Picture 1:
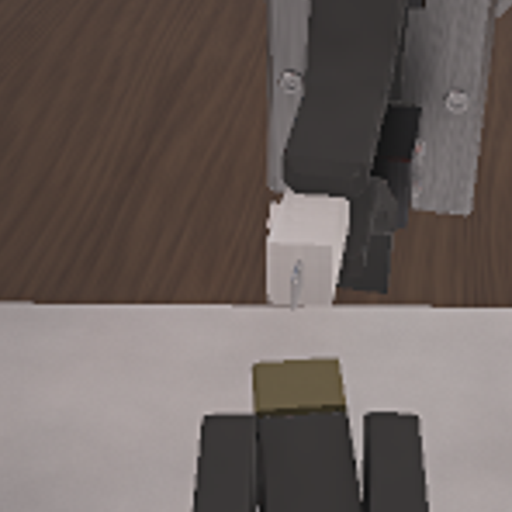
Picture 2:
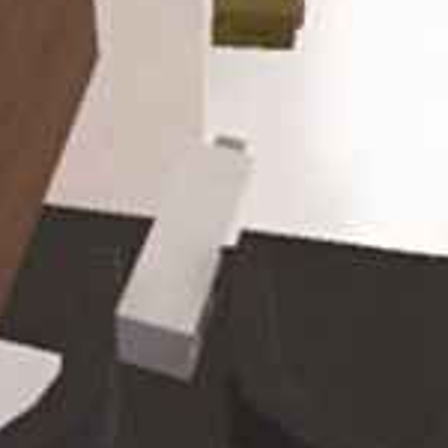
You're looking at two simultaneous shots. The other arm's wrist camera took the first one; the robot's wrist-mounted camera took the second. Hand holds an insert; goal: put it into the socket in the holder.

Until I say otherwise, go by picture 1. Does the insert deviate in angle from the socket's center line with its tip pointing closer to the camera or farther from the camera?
Closer
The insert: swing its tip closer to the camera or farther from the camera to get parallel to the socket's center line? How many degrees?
Farther, 15°
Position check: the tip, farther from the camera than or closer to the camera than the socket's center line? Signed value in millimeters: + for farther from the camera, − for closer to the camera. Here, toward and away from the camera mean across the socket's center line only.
2.9
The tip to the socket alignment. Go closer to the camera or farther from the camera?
Closer
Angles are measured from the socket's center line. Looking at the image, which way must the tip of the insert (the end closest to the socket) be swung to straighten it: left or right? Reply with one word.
right
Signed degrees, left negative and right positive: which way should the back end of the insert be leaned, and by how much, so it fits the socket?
-11°
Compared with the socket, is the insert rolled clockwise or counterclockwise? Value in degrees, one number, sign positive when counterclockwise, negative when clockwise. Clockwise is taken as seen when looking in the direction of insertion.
0
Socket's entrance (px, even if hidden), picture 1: (295, 401)
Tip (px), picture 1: (293, 296)
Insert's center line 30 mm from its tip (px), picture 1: (318, 206)
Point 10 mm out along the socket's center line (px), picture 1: (288, 339)
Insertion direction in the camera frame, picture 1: [0.11, 0.56, -0.82]
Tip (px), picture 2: (232, 139)
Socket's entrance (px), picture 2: (254, 31)
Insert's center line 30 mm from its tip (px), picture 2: (166, 312)
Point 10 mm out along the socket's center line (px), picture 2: (253, 84)
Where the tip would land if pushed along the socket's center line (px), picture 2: (236, 24)
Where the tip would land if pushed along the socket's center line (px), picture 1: (308, 418)
